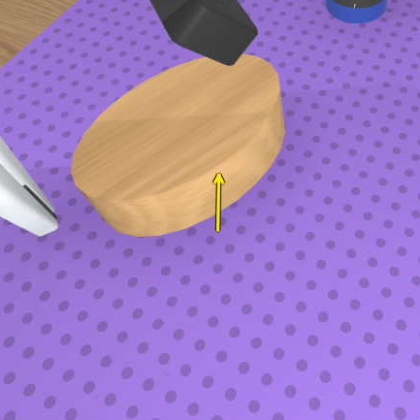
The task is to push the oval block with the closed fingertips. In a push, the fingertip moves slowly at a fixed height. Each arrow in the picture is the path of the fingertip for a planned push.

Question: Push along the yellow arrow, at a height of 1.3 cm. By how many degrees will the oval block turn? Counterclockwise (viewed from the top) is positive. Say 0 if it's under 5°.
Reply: 9

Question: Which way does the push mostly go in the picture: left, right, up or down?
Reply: up

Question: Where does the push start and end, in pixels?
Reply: From (217, 230) to (218, 174)
